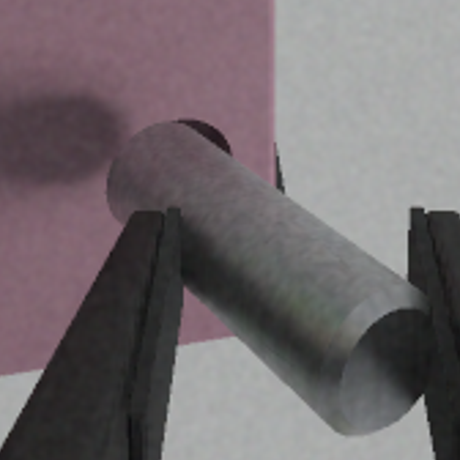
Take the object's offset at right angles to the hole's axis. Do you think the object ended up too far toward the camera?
Yes

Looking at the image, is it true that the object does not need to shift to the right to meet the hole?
No

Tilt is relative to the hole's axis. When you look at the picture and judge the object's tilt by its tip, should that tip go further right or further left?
The tip should go further right.

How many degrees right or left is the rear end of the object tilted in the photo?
19° right.
